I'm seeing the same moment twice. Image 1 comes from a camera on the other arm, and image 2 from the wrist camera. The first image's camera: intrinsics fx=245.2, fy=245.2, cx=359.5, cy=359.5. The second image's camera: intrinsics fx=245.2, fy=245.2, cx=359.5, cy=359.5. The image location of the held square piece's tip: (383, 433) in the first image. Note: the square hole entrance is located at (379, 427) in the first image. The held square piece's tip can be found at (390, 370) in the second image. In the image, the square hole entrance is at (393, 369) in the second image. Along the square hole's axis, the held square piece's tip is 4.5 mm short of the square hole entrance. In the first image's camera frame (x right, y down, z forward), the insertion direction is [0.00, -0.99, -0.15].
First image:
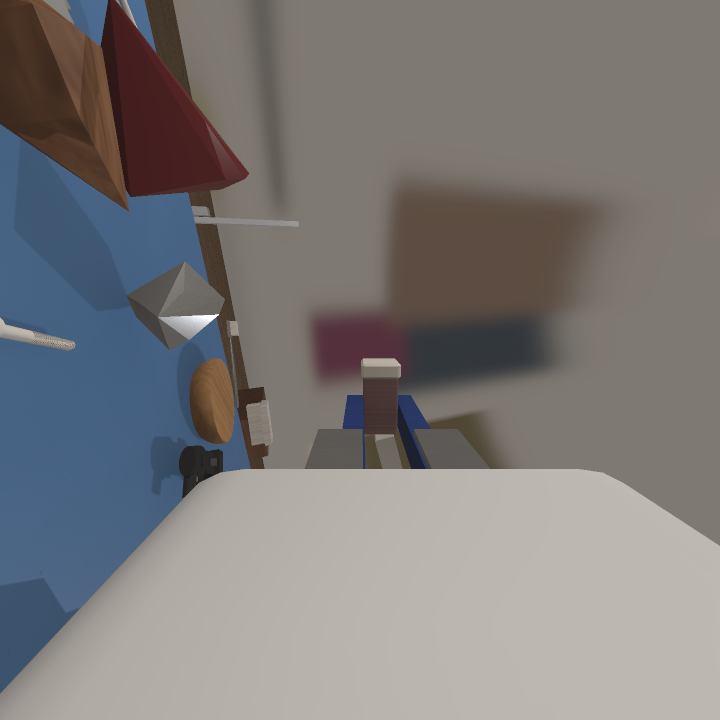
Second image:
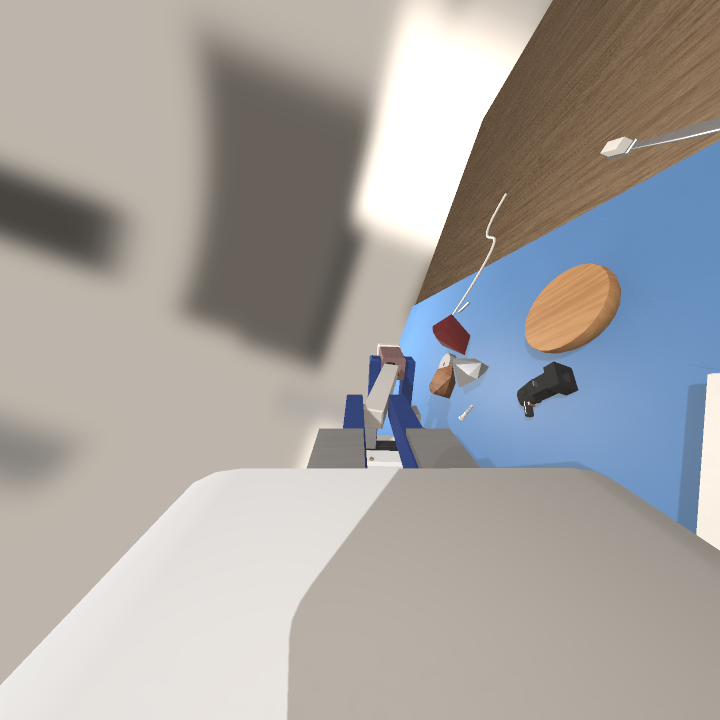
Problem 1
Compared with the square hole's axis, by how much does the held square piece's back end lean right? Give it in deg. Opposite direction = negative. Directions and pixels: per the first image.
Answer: 15.0
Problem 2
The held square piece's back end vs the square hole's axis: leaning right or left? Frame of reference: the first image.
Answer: right
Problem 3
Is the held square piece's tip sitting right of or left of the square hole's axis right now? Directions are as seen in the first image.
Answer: right
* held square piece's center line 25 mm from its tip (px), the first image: (391, 464)
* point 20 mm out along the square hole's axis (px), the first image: (378, 453)
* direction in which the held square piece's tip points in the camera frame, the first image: [-0.26, -0.96, -0.14]
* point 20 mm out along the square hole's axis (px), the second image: (396, 377)
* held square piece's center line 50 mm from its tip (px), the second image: (381, 394)
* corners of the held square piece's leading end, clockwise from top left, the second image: (385, 364), (397, 365), (396, 377), (384, 375)
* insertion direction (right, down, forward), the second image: [0.00, -0.34, 0.94]
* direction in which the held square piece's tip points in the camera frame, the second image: [0.26, -0.33, 0.91]
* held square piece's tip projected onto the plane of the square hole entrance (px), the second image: (390, 369)
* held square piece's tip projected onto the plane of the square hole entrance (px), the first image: (383, 427)
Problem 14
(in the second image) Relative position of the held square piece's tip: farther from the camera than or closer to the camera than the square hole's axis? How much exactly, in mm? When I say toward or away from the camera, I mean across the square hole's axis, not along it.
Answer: closer, 1 mm
